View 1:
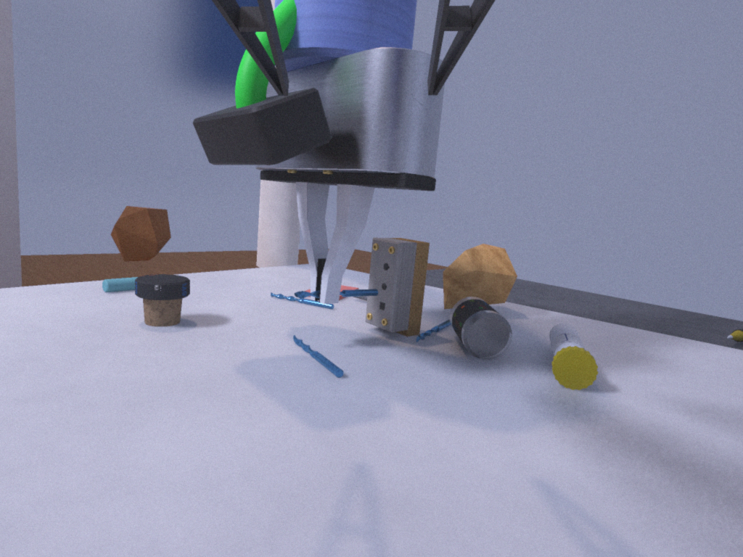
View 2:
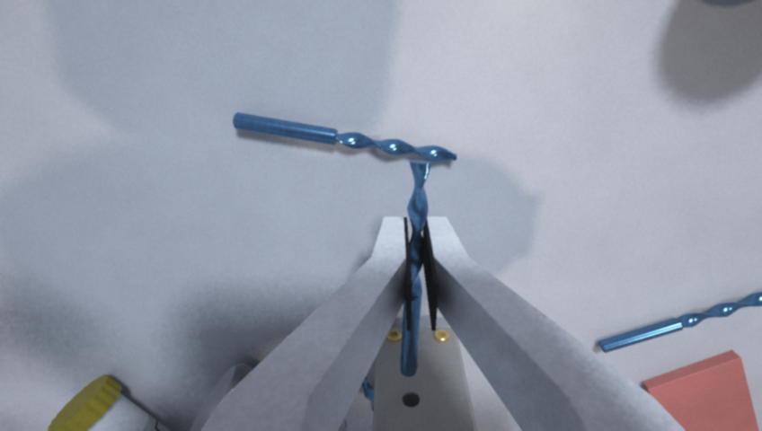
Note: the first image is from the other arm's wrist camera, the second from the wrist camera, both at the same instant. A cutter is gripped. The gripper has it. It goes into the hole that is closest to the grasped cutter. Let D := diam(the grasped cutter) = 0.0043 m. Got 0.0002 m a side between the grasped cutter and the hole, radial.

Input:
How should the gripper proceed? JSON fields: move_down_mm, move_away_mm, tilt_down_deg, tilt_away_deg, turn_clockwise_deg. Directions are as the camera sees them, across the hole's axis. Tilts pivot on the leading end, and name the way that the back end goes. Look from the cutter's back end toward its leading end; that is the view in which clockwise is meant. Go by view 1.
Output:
{"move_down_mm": -3.3, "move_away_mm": -0.2, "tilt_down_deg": 2, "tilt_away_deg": -1, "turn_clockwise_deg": 0}
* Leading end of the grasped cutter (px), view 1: (376, 292)
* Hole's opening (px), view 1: (384, 286)
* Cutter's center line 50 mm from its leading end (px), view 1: (309, 294)
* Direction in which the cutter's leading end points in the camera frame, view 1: [0.76, -0.01, 0.65]
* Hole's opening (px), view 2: (410, 399)
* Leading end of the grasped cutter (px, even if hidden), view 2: (408, 371)
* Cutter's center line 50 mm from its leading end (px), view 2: (418, 201)
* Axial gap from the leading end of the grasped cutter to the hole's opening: 6.8 mm
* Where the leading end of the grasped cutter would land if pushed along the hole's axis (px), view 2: (407, 388)
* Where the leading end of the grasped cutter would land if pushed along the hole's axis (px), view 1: (384, 291)

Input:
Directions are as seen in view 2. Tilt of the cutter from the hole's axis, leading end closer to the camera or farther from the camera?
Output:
Farther

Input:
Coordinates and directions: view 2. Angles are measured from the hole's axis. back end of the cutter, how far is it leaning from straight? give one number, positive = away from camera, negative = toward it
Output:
-2°
